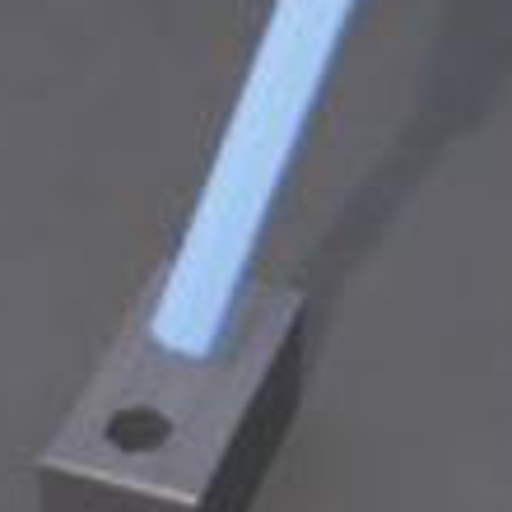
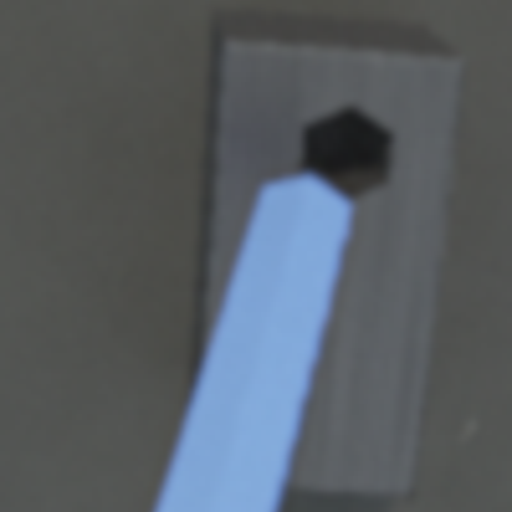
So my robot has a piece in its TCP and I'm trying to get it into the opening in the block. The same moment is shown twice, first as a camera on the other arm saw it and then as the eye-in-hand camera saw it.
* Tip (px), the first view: x=181, y=340
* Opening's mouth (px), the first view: x=138, y=429
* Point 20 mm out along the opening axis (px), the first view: x=137, y=343
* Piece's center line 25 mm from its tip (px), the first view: x=235, y=207
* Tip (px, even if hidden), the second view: x=304, y=213
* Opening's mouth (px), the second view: x=346, y=154
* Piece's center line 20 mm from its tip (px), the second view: x=272, y=324
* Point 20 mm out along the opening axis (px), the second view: x=368, y=194
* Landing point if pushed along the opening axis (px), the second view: x=287, y=171
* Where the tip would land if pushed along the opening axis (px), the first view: x=181, y=429

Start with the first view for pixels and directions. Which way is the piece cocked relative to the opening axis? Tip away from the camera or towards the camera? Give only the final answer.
Towards

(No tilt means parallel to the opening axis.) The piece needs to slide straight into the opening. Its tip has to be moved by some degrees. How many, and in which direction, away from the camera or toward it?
16.0 degrees, away from the camera.

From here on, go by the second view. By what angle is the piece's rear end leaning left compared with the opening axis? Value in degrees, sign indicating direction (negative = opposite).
13.9

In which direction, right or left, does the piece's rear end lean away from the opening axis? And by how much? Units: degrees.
13.9° left
